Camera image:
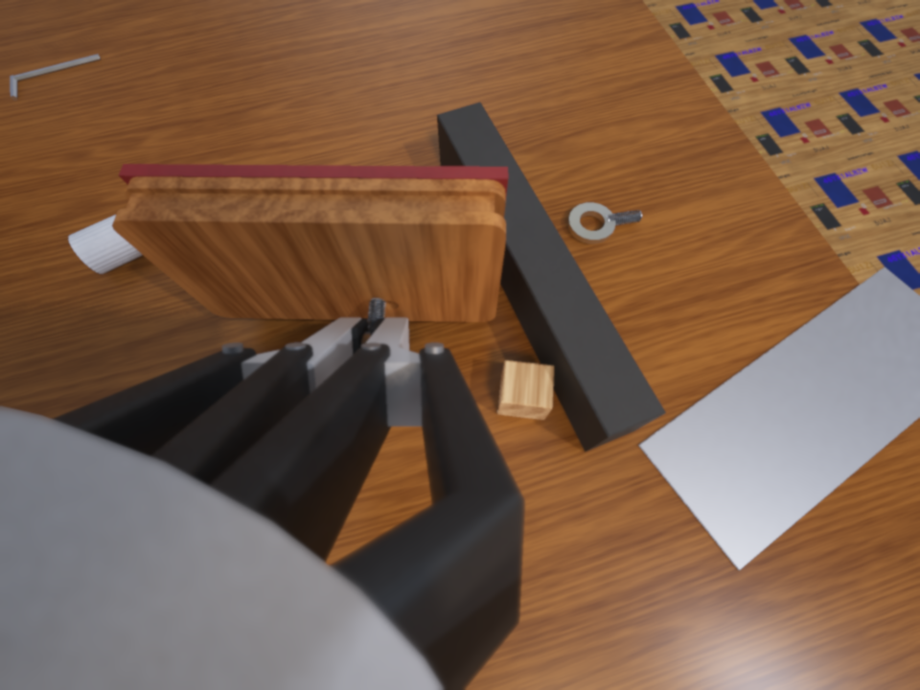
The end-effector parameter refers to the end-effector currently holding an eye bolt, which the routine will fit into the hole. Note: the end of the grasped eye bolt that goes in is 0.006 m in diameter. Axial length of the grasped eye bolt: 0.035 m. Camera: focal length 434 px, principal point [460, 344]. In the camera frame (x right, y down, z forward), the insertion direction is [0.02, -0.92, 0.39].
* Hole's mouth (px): [389, 305]
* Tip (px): [377, 301]
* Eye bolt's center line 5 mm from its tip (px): [376, 313]
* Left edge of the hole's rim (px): [379, 303]
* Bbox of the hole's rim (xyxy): [379, 300, 398, 309]
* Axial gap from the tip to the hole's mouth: 0.25 cm
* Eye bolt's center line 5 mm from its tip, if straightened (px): [376, 313]
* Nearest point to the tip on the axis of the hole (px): [388, 310]
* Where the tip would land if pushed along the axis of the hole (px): [378, 295]
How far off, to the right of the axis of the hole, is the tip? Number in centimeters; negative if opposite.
-0.43
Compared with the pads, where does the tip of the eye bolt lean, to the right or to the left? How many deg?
Right, 1°
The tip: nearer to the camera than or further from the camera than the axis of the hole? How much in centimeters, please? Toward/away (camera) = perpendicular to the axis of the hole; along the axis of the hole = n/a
Nearer, 0.66 cm
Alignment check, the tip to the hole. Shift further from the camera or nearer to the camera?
Further
